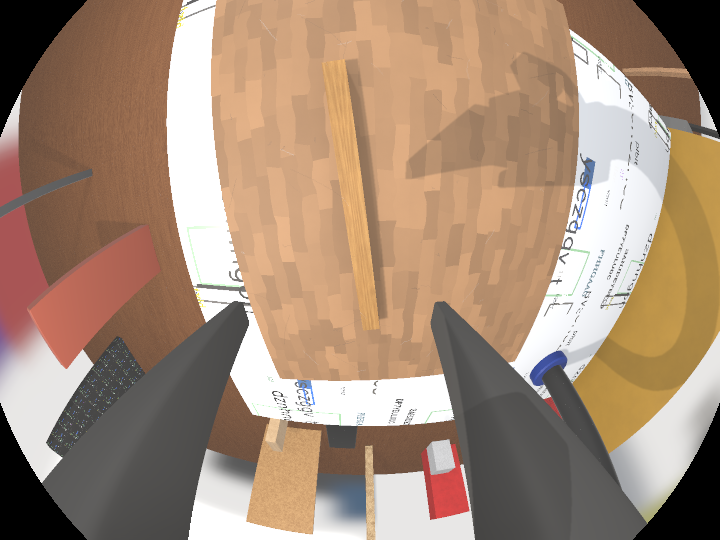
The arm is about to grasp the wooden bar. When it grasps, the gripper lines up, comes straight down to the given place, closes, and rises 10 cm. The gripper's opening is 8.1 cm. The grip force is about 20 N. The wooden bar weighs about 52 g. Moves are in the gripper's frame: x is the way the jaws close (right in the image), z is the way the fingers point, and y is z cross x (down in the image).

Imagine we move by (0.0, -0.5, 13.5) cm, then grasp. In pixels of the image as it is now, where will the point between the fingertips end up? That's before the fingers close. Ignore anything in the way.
(348, 214)

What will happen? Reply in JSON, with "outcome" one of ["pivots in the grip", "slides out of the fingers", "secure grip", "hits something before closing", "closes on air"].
{"outcome": "secure grip"}

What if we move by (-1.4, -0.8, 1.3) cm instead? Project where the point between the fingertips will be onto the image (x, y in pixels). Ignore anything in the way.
(305, 282)

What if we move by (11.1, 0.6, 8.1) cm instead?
(486, 250)

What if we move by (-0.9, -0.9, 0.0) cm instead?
(311, 296)
